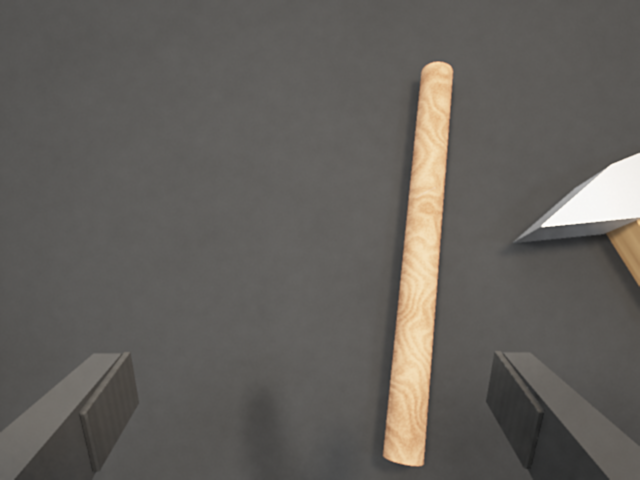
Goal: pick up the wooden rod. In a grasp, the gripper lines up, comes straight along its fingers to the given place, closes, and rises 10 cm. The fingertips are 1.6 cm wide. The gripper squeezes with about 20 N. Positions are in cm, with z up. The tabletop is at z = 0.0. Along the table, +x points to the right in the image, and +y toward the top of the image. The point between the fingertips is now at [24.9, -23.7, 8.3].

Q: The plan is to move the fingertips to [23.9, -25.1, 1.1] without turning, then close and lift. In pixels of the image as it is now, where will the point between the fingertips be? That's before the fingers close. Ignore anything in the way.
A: [289, 402]

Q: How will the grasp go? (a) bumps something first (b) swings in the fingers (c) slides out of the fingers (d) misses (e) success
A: a
